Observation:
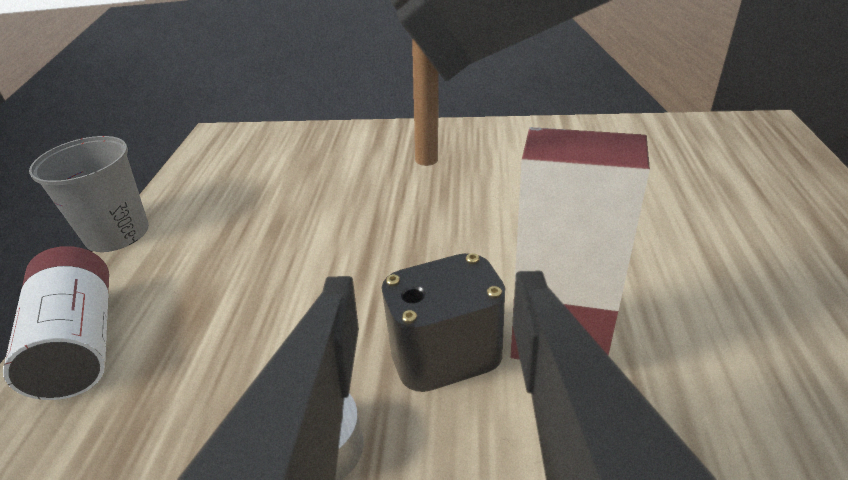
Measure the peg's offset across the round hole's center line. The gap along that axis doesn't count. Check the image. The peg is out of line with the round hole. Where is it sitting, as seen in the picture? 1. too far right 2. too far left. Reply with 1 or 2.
1

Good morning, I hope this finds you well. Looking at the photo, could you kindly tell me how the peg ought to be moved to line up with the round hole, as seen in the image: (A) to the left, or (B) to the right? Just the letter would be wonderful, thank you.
A

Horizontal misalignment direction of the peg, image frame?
right

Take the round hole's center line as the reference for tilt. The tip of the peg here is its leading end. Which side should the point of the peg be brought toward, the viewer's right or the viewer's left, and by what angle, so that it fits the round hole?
The viewer's right, 3°

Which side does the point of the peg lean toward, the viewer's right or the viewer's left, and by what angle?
The viewer's left, 3°
